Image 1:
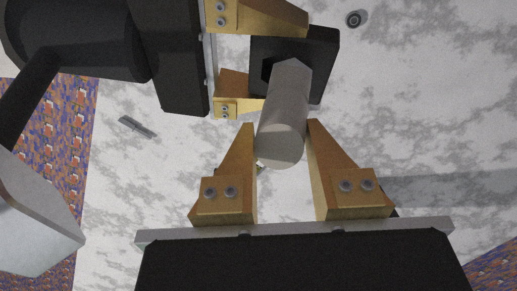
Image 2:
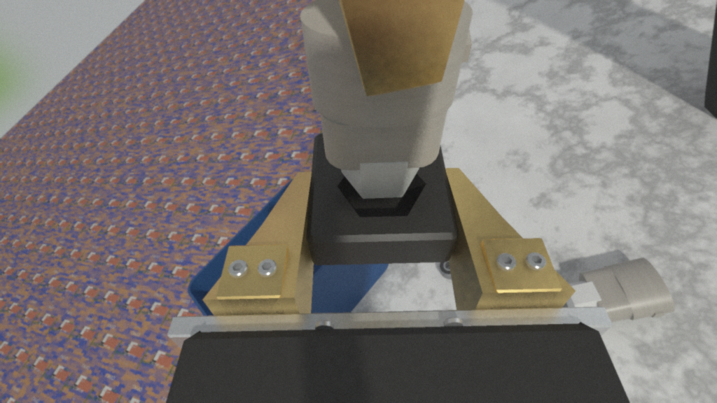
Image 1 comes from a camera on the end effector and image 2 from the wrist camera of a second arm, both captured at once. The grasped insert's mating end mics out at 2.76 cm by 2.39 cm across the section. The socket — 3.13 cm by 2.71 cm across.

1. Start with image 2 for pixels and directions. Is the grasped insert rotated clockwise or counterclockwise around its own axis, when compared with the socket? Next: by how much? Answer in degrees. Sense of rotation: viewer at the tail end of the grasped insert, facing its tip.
counterclockwise, 1.0 degrees
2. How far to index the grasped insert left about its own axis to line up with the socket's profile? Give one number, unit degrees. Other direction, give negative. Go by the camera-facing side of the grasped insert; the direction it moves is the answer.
+1.0
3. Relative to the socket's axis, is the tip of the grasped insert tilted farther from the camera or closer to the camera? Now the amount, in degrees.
farther, 0.3 degrees
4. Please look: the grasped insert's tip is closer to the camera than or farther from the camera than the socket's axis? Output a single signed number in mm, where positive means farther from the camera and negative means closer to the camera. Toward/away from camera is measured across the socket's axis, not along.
+5.5
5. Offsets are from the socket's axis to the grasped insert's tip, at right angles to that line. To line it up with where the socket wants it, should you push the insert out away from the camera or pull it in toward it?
Pull in
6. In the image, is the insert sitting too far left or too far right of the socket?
Left
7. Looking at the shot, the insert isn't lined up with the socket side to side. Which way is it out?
Left
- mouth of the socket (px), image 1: [282, 73]
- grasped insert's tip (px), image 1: [291, 74]
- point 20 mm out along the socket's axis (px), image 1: [278, 95]
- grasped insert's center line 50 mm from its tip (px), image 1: [280, 137]
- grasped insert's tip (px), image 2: [380, 172]
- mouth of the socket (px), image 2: [381, 185]
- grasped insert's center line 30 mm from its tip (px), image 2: [382, 105]
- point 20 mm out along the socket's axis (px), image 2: [383, 143]
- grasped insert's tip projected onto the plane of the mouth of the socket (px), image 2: [380, 173]
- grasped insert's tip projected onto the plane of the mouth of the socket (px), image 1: [291, 74]
